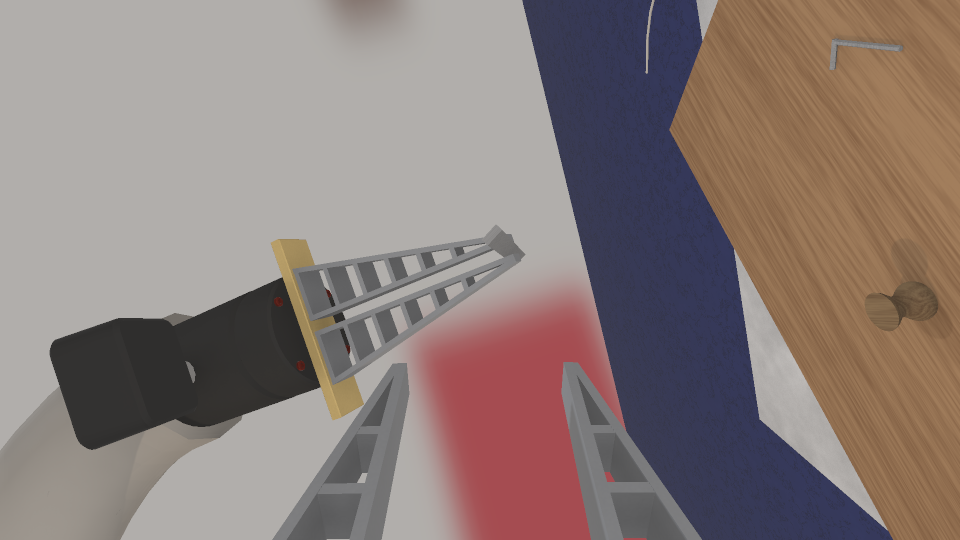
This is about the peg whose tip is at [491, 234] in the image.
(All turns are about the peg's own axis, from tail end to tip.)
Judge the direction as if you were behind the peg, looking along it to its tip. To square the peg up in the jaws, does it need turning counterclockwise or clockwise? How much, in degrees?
Counterclockwise, 27°
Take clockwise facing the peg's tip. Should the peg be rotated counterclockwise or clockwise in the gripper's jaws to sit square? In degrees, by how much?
Clockwise, 27°
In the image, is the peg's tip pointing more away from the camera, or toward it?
Toward
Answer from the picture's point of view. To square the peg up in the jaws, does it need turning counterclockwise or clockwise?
Clockwise
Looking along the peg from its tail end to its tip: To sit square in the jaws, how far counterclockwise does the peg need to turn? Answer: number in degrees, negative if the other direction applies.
+27
